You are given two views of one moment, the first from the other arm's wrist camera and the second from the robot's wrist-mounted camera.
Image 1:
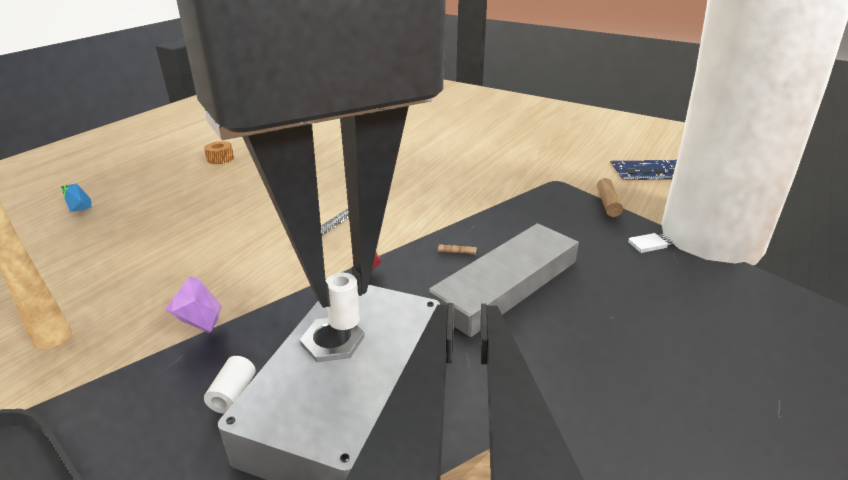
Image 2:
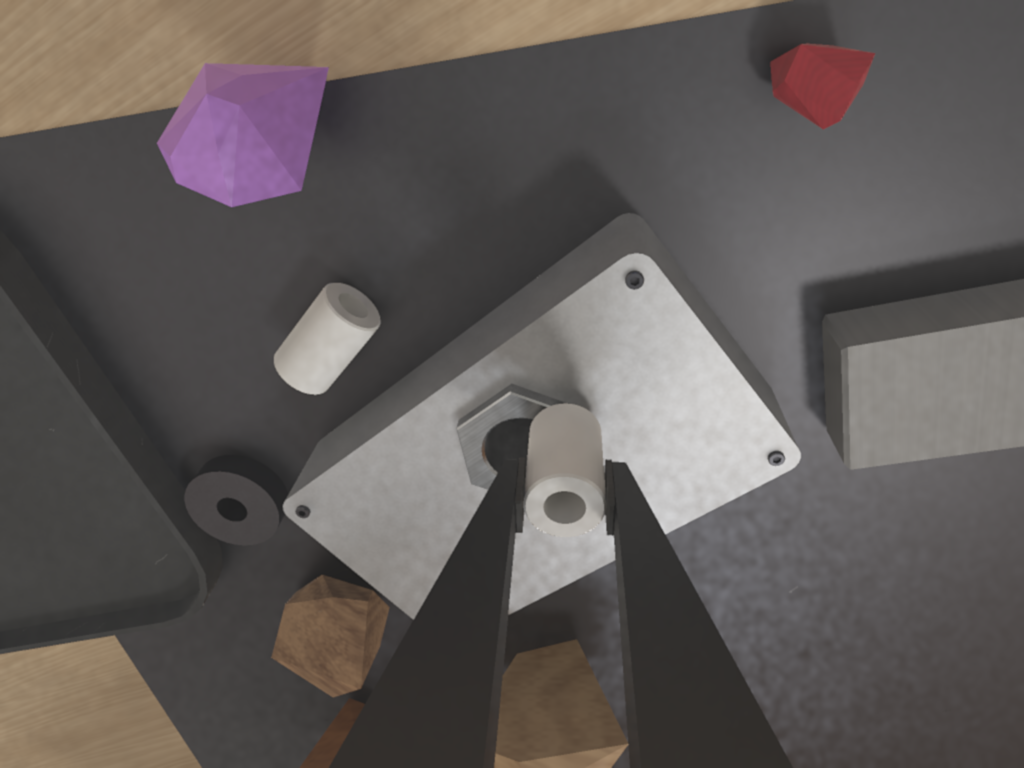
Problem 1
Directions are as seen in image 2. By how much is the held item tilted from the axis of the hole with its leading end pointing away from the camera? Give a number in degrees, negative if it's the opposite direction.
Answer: 0.2
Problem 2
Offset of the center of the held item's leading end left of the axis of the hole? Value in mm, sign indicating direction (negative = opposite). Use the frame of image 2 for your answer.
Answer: -10
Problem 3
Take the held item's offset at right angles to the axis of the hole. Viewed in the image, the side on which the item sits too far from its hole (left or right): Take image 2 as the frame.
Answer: Right
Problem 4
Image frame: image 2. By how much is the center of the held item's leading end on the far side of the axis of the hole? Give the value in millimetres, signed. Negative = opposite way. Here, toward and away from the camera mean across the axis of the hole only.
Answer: -8
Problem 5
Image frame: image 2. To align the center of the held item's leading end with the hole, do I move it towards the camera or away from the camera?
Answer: away
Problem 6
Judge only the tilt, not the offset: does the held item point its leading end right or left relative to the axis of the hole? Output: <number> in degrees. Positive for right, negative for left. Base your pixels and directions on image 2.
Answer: -1.1
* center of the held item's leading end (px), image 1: (344,319)
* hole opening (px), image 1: (331,335)
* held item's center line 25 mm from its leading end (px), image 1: (341,283)
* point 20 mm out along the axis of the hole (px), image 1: (328,306)
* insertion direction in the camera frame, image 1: [0.00, 0.84, 0.55]
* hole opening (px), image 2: (522,452)
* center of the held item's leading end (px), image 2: (565,433)
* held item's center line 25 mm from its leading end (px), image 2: (564,502)
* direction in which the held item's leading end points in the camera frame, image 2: [0.07, -0.51, 0.86]
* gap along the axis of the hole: 1 mm
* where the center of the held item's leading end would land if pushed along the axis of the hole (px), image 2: (565,430)
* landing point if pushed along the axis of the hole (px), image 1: (344,321)
